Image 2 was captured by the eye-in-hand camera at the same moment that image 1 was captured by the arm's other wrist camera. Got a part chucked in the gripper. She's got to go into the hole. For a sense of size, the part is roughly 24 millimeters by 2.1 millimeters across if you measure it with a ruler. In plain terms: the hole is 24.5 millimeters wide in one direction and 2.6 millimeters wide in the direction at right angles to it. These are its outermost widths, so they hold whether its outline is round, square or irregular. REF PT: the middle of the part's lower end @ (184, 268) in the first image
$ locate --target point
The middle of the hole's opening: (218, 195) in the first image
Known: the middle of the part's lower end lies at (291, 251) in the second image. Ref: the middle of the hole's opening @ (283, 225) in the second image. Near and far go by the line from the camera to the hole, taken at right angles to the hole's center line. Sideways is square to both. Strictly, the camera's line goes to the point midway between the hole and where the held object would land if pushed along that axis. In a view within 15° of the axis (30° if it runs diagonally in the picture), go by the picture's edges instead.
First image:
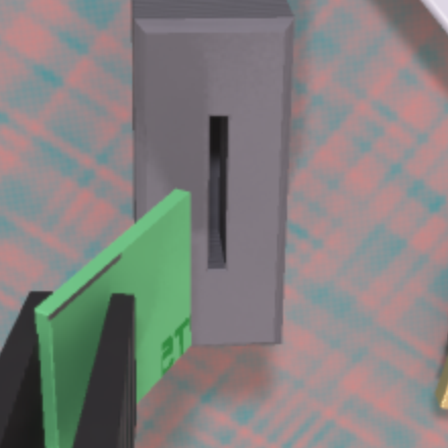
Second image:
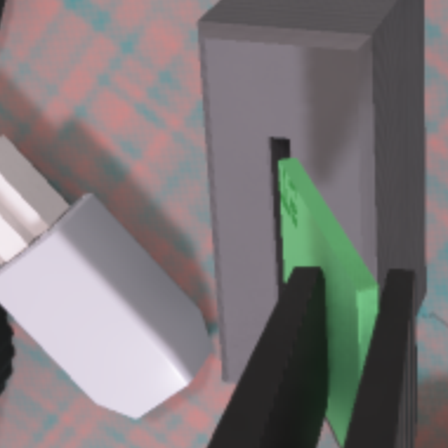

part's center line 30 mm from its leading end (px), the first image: (57, 391)
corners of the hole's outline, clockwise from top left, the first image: (210, 117), (228, 117), (225, 269), (208, 270)
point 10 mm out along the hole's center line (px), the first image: (224, 228)
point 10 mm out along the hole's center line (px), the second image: (256, 265)
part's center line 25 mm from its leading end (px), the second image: (351, 359)
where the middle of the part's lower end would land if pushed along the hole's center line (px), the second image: (324, 199)
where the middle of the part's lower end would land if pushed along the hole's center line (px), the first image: (179, 223)
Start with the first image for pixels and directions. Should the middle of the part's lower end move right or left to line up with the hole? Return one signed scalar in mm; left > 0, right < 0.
-6.1
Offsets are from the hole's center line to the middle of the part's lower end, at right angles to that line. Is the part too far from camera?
Yes
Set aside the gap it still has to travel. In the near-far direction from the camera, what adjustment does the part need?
Move it nearer the camera.
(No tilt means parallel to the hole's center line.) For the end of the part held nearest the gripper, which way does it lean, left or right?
left
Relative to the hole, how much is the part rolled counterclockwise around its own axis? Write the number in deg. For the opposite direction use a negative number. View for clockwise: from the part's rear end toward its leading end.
0
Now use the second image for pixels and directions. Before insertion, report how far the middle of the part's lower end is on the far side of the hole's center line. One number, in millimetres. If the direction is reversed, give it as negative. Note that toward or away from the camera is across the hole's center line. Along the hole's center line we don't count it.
-6.6
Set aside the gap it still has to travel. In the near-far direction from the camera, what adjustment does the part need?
Move it farther from the camera.
